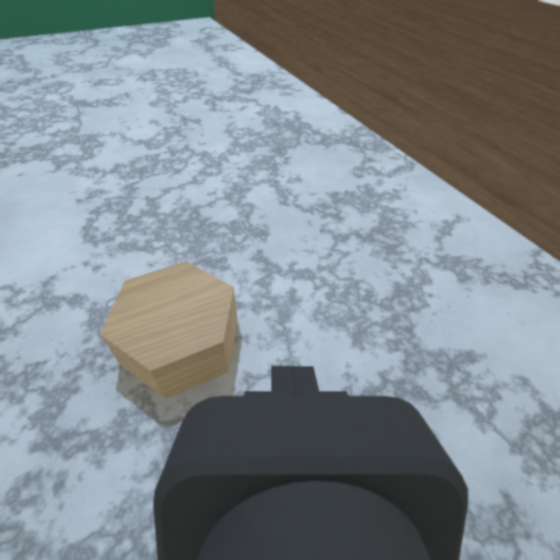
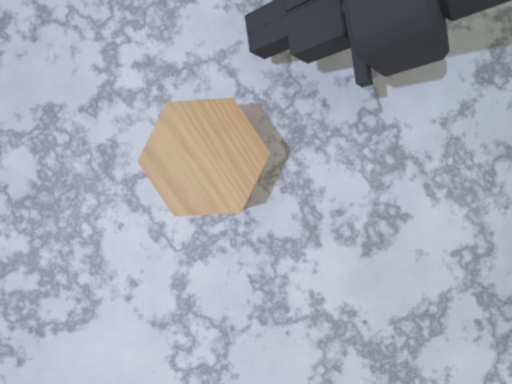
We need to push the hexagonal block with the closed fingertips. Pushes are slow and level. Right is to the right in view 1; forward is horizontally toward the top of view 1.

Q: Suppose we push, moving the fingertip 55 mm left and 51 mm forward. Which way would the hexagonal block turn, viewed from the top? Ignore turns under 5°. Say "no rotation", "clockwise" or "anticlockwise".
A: anticlockwise

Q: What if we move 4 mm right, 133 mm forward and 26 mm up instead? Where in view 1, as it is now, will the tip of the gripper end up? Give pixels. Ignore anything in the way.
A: (294, 181)

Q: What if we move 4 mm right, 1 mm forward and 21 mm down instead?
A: (298, 396)

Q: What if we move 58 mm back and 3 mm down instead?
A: (294, 522)
